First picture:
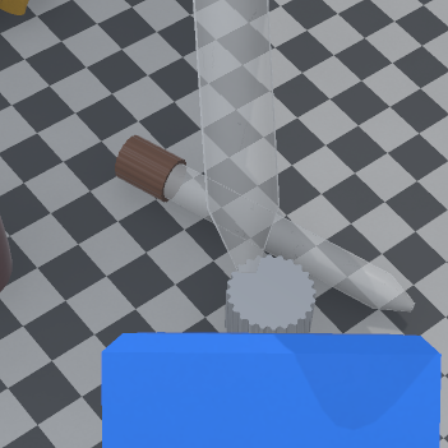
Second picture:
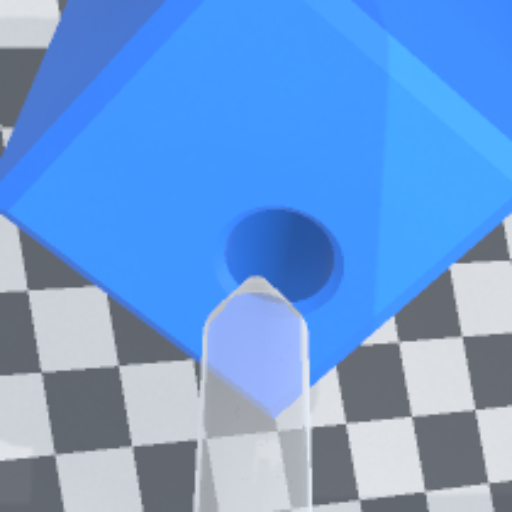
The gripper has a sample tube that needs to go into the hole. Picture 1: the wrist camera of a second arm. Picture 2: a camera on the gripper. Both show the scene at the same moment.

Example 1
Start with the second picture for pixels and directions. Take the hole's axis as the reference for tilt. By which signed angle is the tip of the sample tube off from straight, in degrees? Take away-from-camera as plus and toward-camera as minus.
+3°
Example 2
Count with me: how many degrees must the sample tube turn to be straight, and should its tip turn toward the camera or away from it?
3 degrees, toward the camera.
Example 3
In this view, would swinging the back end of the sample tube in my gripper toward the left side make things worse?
No
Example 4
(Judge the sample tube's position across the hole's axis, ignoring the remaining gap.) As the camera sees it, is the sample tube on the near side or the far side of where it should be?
the near side
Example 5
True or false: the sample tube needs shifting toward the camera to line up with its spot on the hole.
False
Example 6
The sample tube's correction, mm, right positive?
1.7 mm
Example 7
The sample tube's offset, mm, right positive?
-1.7 mm
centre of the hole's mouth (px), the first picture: x=228, y=333
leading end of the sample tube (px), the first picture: x=247, y=272
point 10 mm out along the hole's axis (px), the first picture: x=229, y=262
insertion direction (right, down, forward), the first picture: [-0.01, 1.00, 0.09]
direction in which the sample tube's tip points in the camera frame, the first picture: [0.05, 0.98, 0.18]
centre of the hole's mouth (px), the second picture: x=278, y=262
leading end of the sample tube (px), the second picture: x=256, y=286
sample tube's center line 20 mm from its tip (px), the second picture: x=254, y=403
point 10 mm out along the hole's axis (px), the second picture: x=267, y=317
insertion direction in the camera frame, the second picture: [0.09, -0.65, 0.76]
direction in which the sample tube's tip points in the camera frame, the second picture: [-0.02, -0.63, 0.78]
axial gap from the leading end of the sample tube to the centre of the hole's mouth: 8.5 mm
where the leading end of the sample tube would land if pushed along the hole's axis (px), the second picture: x=265, y=241
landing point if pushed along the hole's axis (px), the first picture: x=247, y=333
